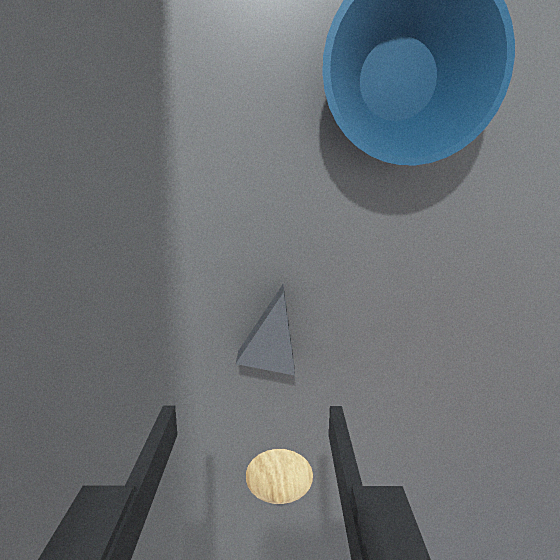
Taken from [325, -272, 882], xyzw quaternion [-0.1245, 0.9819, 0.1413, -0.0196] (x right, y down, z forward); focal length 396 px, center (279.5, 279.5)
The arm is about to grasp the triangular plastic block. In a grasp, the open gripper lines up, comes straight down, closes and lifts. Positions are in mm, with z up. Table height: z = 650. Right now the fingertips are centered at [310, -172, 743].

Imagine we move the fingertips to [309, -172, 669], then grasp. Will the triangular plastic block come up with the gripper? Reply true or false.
false
